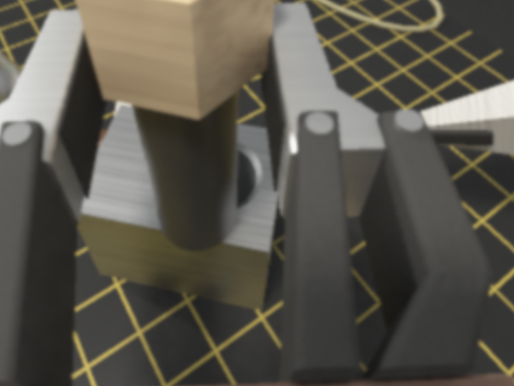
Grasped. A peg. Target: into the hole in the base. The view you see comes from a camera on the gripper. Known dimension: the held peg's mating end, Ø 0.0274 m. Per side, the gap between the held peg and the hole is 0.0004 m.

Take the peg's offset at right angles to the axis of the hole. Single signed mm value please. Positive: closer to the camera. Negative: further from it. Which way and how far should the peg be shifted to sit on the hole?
-16.0
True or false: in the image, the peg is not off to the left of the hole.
False
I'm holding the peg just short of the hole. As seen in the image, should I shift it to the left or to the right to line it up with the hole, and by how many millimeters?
To the right, 8.8 mm
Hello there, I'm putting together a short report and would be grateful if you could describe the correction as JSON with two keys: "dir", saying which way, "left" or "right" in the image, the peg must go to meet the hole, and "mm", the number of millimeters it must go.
{"dir": "right", "mm": 8.8}
